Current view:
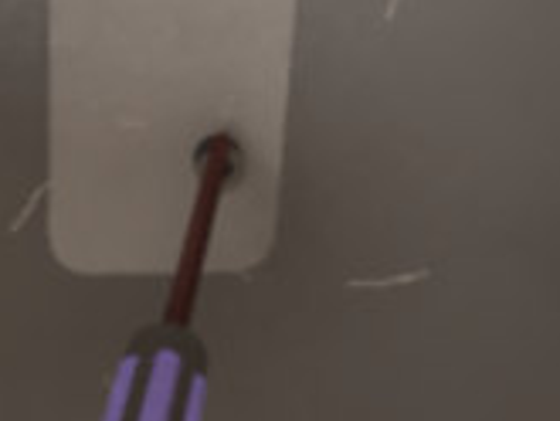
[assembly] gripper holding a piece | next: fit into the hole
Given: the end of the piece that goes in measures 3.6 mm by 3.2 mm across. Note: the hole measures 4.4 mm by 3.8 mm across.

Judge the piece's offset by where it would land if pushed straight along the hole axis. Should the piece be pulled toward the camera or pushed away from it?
pushed
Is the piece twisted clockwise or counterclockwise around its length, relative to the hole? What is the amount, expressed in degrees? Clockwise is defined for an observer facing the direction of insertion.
Can't tell exactly from this view: somewhere between 5 degrees clockwise and 35 degrees counterclockwise. I'd look again from closer, or from another side.
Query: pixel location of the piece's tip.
(222, 140)
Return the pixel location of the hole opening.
(221, 170)
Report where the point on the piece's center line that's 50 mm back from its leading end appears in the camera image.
(184, 288)
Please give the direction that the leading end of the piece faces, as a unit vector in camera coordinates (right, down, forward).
[0.19, -0.59, 0.79]
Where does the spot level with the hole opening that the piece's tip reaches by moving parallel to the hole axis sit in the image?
(221, 139)
